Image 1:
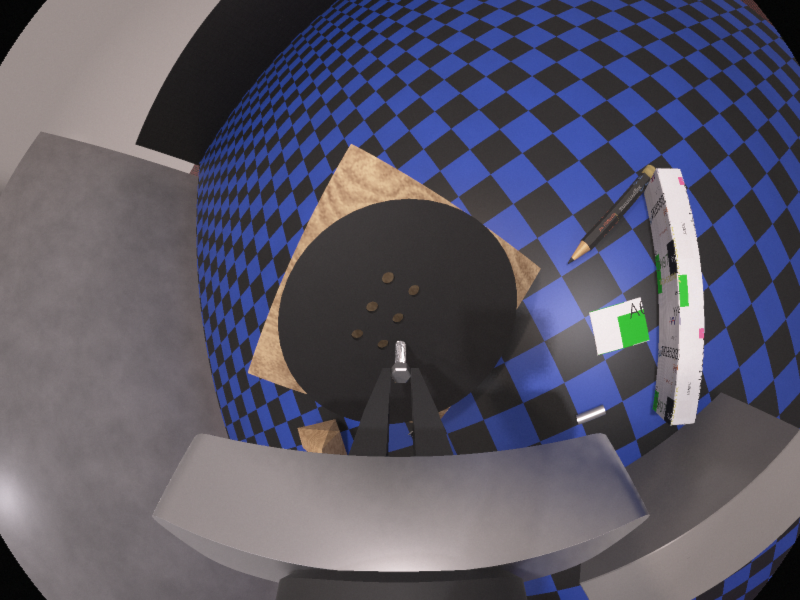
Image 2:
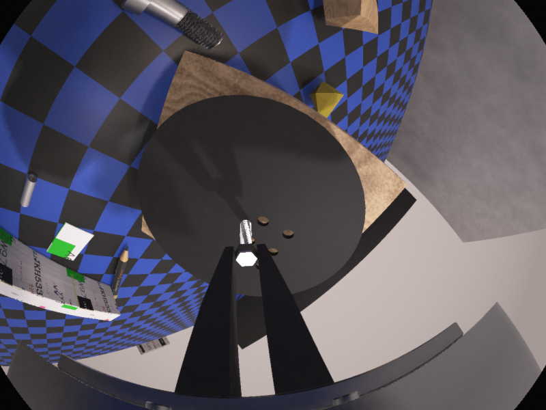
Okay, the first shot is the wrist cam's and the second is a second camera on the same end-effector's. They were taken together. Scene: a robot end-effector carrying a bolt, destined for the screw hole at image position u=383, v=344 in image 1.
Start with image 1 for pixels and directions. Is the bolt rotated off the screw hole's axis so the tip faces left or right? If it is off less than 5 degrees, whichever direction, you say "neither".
Right
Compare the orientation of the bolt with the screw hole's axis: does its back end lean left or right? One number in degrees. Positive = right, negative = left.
-14
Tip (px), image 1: [400, 344]
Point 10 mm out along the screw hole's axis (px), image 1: [386, 353]
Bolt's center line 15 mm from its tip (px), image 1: [400, 360]
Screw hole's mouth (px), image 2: [262, 221]
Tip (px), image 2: [245, 223]
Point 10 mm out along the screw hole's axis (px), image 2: [260, 232]
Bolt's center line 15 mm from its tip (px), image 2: [245, 240]
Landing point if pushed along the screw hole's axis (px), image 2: [246, 221]
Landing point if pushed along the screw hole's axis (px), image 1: [399, 342]
